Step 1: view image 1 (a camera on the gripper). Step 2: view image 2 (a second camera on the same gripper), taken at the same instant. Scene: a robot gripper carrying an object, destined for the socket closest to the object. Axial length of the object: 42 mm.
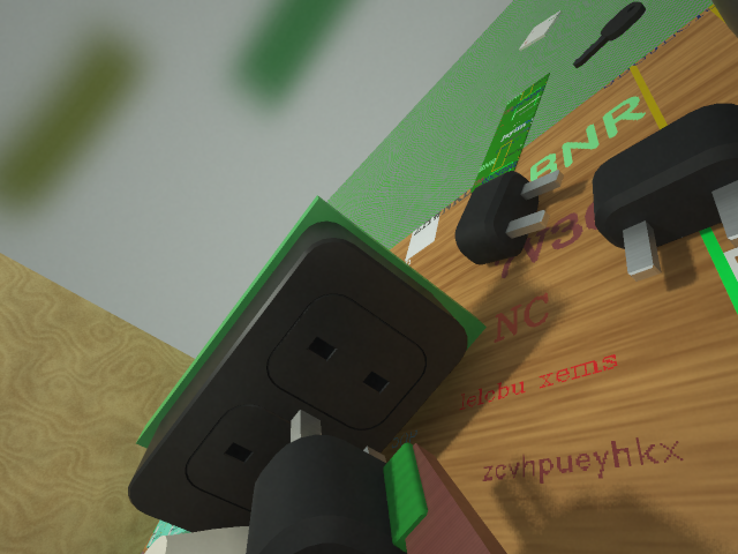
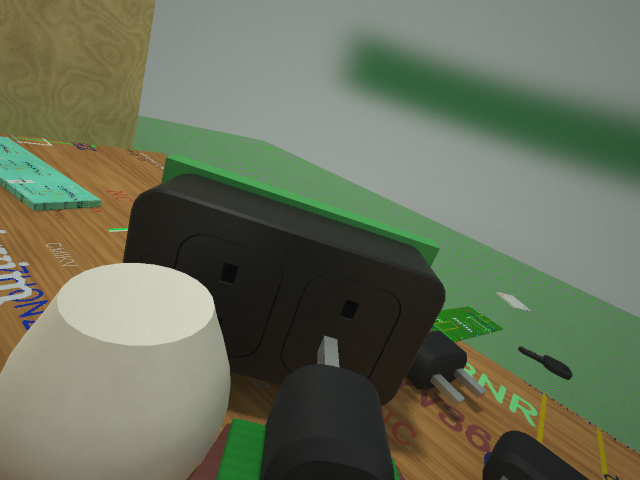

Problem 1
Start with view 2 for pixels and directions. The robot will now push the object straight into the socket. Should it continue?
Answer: No. Shift the object 9 mm to the right and 3 mm further from the camera. Then slide it straight in.
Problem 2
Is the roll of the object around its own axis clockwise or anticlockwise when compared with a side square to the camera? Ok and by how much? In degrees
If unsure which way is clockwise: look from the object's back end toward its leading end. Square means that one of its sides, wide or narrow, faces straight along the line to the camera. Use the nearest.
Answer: clockwise, 18 deg
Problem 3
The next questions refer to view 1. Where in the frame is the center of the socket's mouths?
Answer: (349, 366)
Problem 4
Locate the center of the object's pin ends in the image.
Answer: (339, 437)
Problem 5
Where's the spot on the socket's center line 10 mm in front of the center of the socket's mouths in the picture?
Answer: (353, 383)
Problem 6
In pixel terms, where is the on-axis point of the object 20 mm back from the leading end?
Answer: (348, 499)
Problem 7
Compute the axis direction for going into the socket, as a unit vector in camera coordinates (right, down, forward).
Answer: [-0.17, -0.30, 0.94]
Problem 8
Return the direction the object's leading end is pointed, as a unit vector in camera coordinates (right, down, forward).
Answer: [-0.17, -0.30, 0.94]
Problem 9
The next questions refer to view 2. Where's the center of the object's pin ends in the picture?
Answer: (315, 373)
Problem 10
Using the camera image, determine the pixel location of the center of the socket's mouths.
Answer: (339, 334)
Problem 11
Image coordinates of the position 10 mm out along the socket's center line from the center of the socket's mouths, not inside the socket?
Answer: (340, 351)
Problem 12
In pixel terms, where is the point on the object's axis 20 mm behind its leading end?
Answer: (314, 428)
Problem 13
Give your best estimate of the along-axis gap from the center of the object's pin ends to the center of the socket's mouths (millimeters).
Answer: 24 mm
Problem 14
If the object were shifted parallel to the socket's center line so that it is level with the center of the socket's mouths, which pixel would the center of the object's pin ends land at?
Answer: (315, 327)
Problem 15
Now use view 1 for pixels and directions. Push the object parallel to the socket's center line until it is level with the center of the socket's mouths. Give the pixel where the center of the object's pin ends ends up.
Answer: (332, 387)
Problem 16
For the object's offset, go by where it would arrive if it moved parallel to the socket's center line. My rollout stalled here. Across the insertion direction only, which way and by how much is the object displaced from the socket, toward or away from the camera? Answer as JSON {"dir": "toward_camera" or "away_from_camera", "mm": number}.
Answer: {"dir": "away_from_camera", "mm": 6}
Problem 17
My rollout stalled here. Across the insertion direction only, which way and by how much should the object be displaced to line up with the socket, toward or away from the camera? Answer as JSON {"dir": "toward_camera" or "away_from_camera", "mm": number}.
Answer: {"dir": "toward_camera", "mm": 6}
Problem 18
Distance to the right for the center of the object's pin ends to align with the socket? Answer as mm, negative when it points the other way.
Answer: 7
